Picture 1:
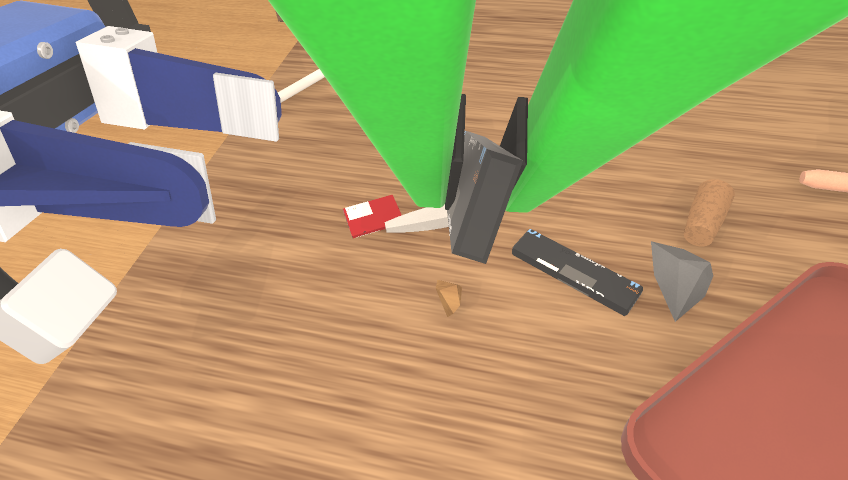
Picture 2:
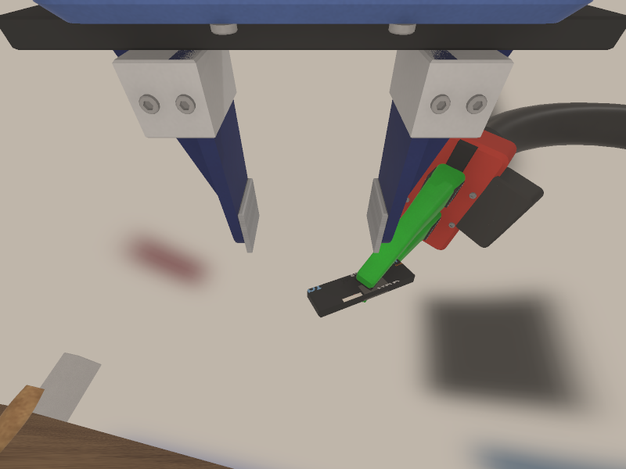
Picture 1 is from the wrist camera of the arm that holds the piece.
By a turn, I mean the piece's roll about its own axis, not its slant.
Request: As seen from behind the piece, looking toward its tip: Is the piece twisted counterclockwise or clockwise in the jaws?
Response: clockwise

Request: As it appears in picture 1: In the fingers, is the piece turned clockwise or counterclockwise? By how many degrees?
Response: clockwise, 14.6°

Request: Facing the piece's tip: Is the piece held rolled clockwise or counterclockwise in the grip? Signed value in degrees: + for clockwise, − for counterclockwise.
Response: -14.6
